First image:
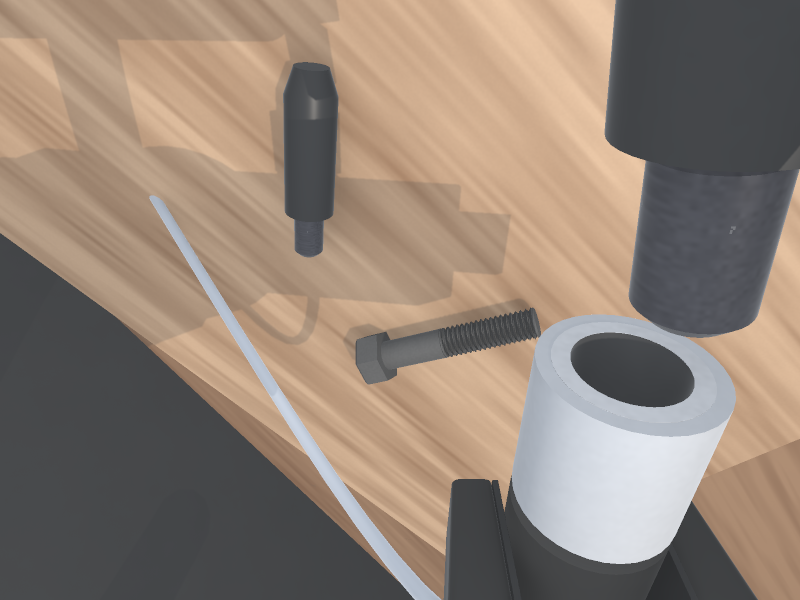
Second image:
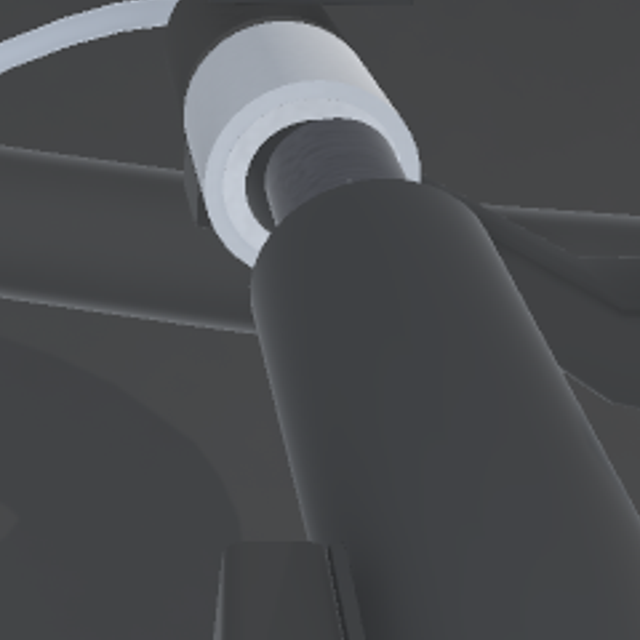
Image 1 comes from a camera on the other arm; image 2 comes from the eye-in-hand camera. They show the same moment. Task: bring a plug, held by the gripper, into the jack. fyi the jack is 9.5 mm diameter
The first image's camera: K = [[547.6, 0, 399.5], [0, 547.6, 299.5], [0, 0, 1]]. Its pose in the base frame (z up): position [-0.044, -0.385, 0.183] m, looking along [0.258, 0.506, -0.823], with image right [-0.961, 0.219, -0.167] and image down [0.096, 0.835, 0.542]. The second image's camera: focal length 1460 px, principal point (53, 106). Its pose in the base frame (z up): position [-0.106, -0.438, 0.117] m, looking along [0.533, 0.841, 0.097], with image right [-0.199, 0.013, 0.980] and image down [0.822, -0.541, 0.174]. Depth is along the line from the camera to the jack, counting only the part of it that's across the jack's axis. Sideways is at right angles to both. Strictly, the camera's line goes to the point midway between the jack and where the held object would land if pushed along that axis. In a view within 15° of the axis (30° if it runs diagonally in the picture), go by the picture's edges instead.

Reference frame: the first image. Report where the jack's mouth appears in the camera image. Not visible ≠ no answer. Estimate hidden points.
(630, 366)

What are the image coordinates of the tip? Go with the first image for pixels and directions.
(688, 313)

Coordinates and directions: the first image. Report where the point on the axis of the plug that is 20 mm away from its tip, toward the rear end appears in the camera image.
(746, 25)

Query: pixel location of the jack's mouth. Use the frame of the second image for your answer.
(312, 183)

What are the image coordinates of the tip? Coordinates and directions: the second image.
(327, 166)

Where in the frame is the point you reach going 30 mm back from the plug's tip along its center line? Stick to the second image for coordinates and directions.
(443, 470)

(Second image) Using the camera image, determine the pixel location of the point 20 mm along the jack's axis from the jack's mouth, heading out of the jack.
(374, 313)

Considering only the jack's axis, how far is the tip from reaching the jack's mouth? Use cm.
0.51 cm

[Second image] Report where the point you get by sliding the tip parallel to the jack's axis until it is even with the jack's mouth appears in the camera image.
(313, 140)

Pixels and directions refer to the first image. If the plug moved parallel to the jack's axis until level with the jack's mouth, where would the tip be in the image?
(669, 365)

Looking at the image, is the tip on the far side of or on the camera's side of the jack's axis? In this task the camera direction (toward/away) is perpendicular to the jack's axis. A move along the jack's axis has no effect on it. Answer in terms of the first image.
far side

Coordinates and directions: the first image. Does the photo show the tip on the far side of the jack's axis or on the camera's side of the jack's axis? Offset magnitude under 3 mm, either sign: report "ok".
ok

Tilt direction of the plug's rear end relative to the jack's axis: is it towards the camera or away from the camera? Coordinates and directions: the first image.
towards

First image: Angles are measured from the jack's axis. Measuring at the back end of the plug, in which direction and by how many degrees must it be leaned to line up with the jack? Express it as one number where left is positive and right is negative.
-6°

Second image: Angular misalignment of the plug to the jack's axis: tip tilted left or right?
right
